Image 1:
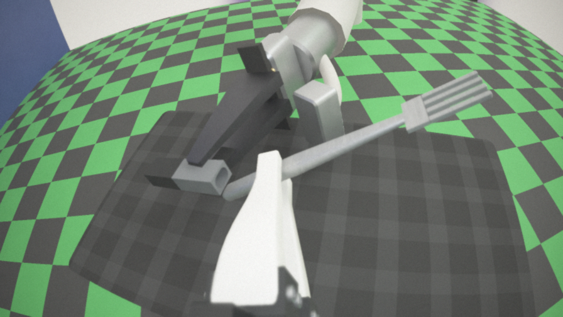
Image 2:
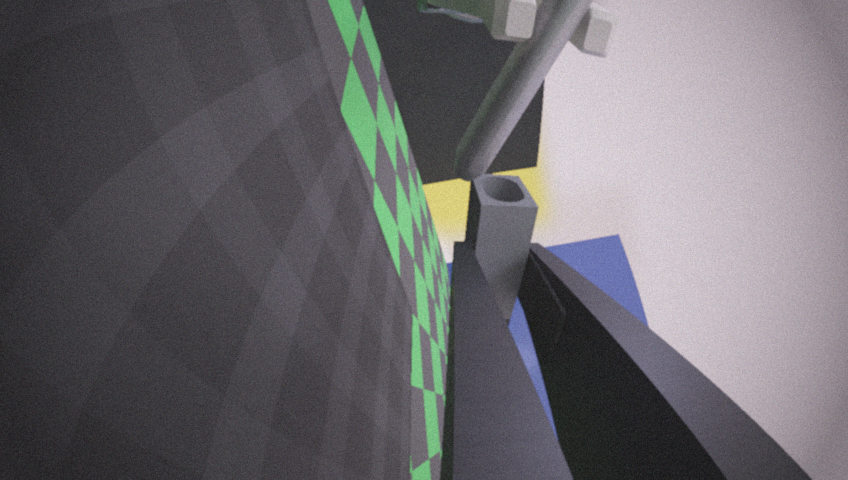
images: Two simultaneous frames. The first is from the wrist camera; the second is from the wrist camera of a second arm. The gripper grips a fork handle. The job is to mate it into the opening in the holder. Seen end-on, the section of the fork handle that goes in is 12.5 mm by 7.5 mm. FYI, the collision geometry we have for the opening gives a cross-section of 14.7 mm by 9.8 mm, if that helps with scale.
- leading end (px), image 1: (225, 194)
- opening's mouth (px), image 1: (221, 177)
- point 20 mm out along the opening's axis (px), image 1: (248, 179)
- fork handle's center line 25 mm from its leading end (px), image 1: (252, 183)
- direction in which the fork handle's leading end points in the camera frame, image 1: [-0.75, 0.34, 0.57]
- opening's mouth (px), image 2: (502, 188)
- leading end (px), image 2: (462, 173)
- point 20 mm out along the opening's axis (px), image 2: (512, 107)
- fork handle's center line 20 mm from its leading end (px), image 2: (502, 106)
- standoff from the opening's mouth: 1.3 mm
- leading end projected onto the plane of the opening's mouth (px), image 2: (462, 177)
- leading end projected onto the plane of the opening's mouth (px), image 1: (224, 193)
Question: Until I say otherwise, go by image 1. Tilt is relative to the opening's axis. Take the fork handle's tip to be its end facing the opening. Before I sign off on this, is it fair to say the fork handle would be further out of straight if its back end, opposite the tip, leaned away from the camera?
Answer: No
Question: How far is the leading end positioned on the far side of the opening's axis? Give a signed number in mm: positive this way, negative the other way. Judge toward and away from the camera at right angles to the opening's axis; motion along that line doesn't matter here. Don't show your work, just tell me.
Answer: 4.4
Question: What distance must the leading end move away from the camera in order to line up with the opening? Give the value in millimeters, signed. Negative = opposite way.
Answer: -4.4
